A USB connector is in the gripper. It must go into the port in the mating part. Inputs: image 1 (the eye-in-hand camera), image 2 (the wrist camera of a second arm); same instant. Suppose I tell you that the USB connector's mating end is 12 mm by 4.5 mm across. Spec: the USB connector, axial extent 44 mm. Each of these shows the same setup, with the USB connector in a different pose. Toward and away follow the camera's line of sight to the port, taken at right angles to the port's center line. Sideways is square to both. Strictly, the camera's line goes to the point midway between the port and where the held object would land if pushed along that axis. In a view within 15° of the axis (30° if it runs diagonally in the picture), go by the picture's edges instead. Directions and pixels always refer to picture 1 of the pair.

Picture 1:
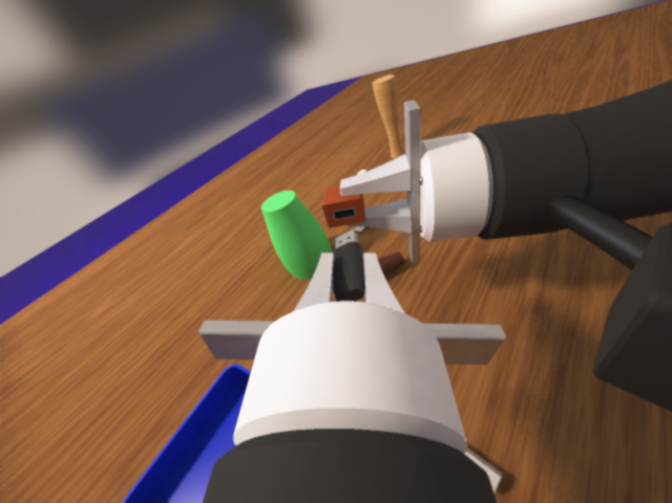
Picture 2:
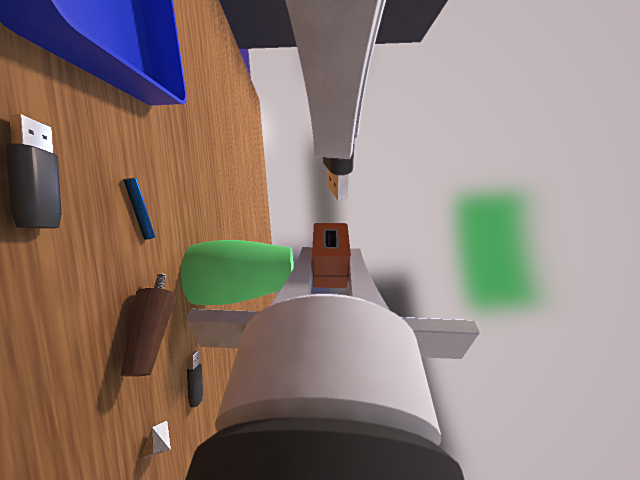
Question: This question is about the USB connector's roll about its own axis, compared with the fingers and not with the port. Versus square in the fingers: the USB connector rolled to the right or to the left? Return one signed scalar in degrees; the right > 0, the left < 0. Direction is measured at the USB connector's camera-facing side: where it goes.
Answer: -31.6
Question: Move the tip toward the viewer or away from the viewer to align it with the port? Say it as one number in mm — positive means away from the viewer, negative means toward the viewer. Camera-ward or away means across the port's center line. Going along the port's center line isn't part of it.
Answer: +2.5
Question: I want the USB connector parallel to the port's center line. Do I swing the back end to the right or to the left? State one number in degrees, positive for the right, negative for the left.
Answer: -2.5
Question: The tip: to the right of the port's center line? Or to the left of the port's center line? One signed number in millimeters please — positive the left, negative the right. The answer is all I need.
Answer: -1.4
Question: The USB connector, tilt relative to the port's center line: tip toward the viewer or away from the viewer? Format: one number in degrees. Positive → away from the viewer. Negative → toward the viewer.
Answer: -1.3
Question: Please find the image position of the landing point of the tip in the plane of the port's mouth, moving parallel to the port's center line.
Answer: [346, 210]
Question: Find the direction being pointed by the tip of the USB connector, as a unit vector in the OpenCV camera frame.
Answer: [-0.01, -0.67, 0.75]

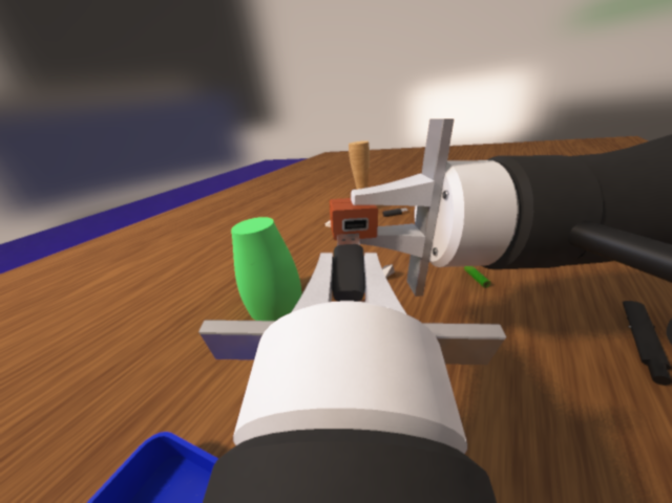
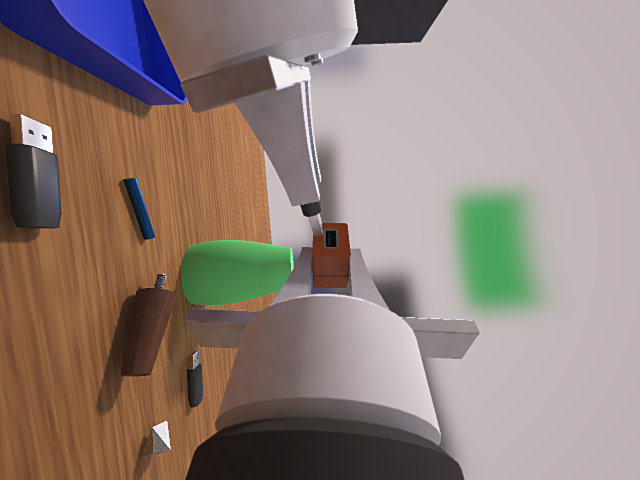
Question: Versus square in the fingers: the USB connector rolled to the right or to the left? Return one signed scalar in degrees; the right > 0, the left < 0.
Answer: -4.5
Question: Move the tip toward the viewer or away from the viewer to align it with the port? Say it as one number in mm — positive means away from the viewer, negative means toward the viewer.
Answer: -4.7
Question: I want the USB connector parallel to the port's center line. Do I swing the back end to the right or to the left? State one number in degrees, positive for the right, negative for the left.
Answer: +11.7
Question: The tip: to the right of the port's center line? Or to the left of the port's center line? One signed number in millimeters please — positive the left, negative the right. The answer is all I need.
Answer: +6.1
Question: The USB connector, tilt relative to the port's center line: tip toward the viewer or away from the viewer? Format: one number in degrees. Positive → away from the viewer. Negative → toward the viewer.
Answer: -10.6
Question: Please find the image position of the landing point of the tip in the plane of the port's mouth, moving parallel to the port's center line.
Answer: [348, 235]
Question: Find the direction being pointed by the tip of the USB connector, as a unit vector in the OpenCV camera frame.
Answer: [0.04, -0.65, 0.76]

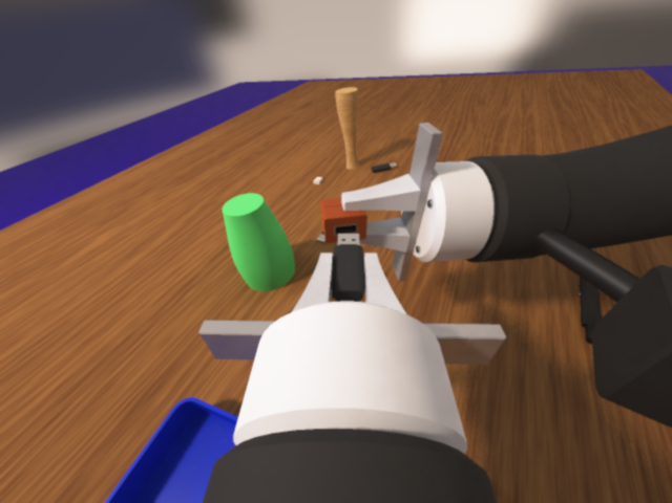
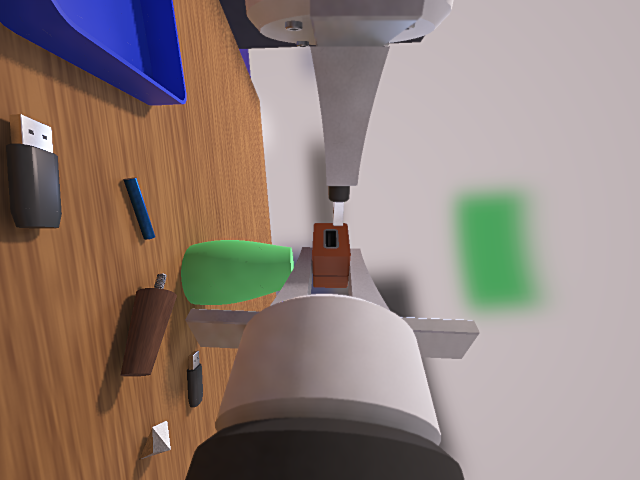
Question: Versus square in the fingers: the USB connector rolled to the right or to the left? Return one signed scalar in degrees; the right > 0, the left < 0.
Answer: 0.0
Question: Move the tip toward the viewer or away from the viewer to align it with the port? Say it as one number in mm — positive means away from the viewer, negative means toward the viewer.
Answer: +2.9
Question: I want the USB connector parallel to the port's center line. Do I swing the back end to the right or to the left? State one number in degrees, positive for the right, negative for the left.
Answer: +9.8
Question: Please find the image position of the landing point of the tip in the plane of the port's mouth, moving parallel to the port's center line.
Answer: [345, 225]
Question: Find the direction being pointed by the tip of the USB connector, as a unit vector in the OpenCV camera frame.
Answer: [0.04, -0.65, 0.76]
